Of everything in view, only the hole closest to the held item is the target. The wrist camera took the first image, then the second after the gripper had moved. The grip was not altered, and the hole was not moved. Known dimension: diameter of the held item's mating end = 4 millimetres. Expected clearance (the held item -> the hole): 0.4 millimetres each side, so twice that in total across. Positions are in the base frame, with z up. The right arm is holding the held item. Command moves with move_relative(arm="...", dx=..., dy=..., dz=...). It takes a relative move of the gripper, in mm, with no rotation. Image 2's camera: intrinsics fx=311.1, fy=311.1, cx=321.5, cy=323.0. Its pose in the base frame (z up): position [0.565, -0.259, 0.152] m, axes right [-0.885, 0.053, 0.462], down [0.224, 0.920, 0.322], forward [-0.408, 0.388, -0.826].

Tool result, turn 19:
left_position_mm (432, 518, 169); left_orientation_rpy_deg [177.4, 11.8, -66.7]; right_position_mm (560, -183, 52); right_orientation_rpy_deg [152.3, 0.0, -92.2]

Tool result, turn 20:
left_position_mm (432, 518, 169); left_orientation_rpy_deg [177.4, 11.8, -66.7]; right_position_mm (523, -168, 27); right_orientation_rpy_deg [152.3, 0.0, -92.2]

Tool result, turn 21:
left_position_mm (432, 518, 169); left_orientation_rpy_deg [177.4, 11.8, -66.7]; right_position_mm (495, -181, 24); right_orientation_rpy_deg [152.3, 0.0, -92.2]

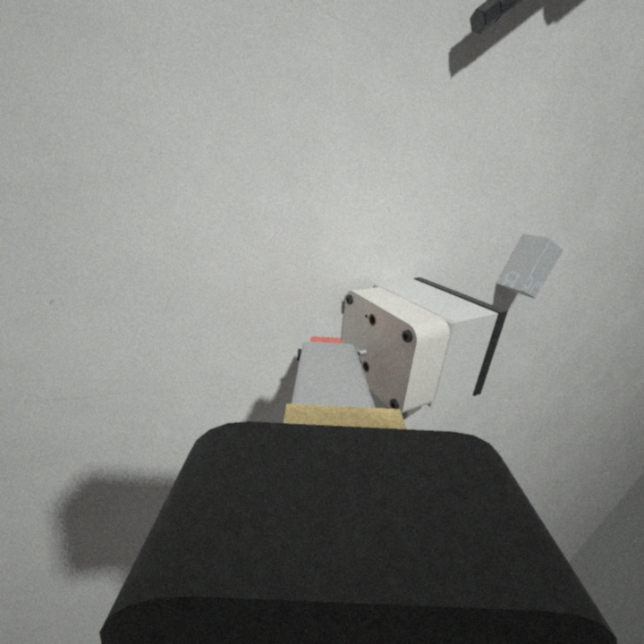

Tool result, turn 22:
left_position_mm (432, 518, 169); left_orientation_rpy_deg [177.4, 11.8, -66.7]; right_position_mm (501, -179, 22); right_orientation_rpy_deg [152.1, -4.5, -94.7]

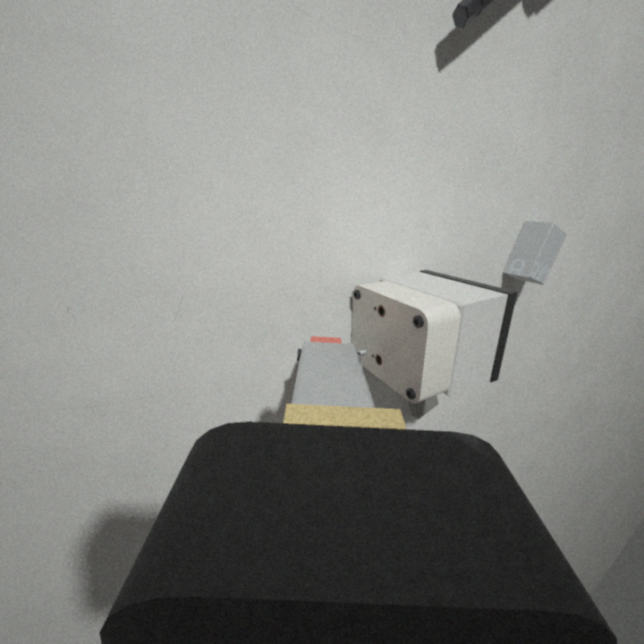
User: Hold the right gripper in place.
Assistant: move_relative(arm="right", dx=0, dy=0, dz=0)
